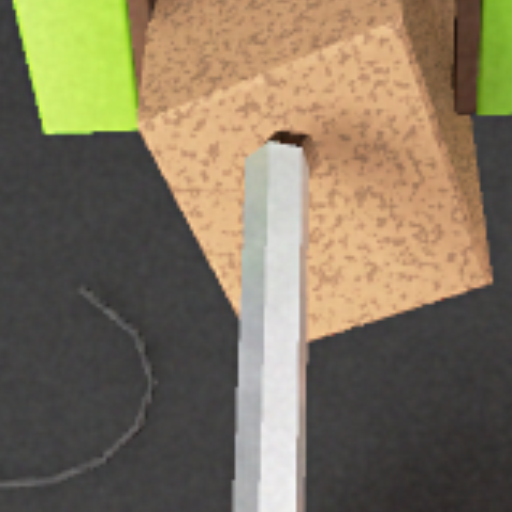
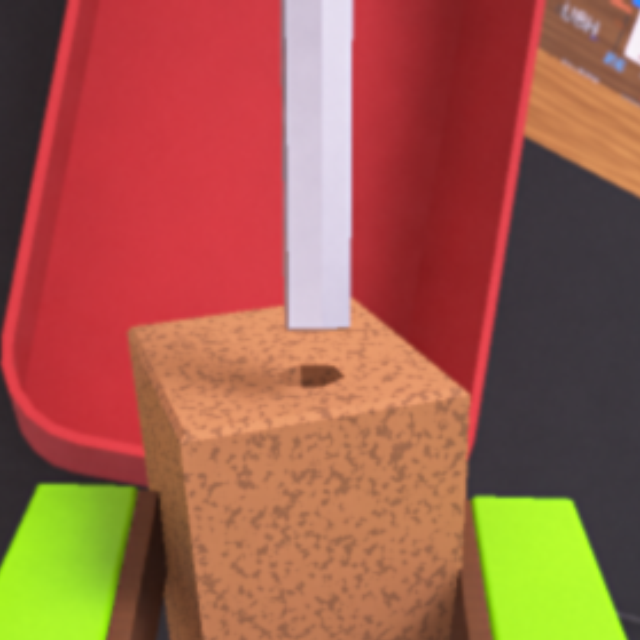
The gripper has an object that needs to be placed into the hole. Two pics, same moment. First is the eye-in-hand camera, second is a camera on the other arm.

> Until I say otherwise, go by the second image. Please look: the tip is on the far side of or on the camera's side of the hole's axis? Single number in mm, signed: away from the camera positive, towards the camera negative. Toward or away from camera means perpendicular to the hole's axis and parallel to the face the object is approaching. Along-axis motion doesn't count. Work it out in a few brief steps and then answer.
The second image: tip at [316, 330], hole at [310, 375]
The first image: tip at [277, 161], hole at [288, 158]
Let g be the gap along the axis, d the offset away from the second image's camera, and s the offset to the right in the second image
s ≈ 0.6 mm
In the second image it looks 3.2 mm out along the axis: 0.93 g + 0.36 d = 3.2
In the first image it looks 0.1 mm out along the axis: 0.55 g + 0.83 d + 0.07 s = 0.1
Solving: g = 4.6 mm, d = -3.0 mm
Final answer: -3.0
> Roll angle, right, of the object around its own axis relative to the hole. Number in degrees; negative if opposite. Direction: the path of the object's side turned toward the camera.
-8
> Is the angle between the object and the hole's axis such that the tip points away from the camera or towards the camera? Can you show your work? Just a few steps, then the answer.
If it were straight, the object would be seen about 71° from end-on
It's seen about 87° from end-on
Its back end leans 87 - 71 = 16° away from the camera, so its tip points towards the camera
Final answer: towards
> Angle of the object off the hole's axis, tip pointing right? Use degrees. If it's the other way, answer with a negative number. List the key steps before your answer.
Tip at [316, 330]
10 mm back along its center line: [316, 186]
If it were straight, that would be at [311, 189]
The difference has a component of 5.0 px right
At about 14.37 px/mm, that's 5.0 / 14.37 = 0.3 mm
Its back end leans asin(0.3 / 10) = 2° that way, so its tip points left
Final answer: -2
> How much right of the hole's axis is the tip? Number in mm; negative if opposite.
0.6
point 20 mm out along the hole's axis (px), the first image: [287, 319]
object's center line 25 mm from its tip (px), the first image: [270, 441]
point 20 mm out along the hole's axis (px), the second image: [299, 99]
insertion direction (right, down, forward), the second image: [0.05, 0.85, 0.52]
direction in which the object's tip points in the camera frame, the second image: [0.01, 0.96, 0.27]
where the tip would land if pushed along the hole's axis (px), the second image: [318, 389]
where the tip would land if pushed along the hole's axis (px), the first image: [278, 127]
